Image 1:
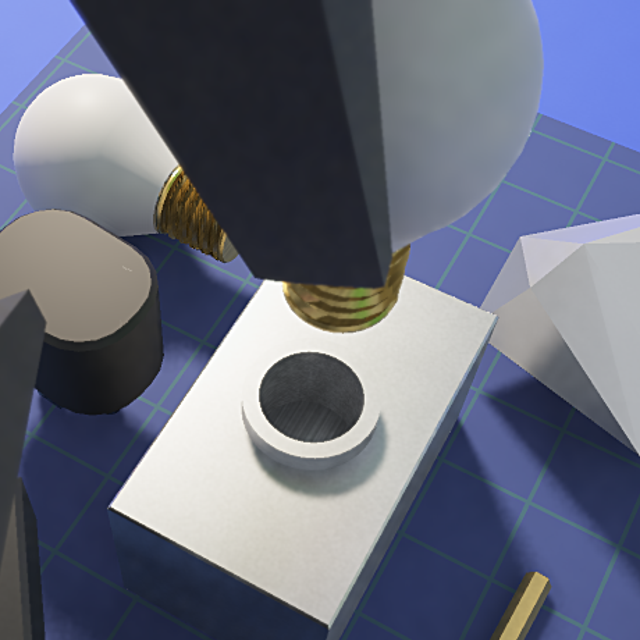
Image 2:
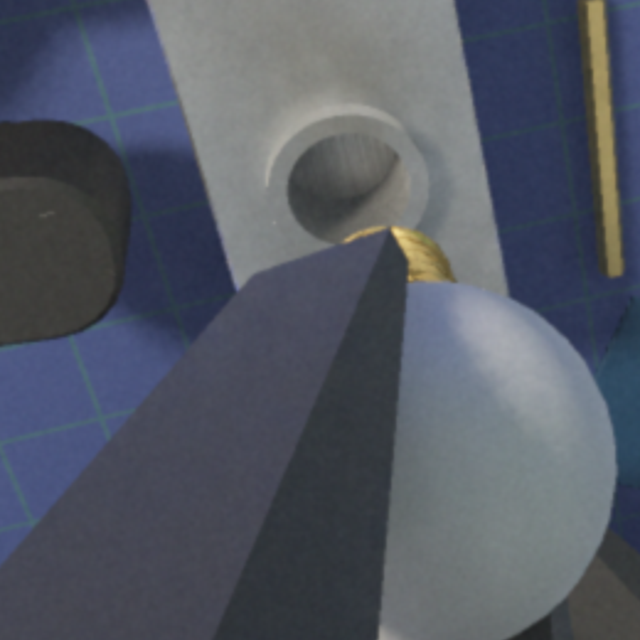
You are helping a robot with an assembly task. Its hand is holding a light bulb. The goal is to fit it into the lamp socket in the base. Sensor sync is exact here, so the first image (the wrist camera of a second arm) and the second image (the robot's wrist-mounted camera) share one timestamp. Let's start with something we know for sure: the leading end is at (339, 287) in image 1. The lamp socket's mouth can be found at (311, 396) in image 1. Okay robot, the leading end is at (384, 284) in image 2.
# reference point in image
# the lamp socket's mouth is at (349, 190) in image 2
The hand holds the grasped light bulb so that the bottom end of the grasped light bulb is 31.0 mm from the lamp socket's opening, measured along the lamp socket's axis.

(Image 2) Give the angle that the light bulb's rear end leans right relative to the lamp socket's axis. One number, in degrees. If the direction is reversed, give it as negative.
0.0

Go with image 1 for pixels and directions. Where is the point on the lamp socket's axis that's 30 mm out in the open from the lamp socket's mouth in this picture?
(327, 289)

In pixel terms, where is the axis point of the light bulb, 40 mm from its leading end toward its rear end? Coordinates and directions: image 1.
(376, 67)

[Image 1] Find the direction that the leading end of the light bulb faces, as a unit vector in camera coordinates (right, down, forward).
[0.01, 0.49, 0.87]

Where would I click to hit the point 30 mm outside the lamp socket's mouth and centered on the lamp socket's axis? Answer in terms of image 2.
(372, 286)

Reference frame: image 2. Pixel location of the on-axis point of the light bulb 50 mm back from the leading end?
(453, 543)

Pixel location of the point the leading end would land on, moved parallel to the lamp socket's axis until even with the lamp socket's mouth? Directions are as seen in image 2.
(358, 185)

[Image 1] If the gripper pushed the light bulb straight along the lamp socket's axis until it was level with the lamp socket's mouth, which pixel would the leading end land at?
(320, 398)

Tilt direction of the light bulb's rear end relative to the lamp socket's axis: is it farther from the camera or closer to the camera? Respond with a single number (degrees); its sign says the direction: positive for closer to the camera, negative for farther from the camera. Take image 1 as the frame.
0.0
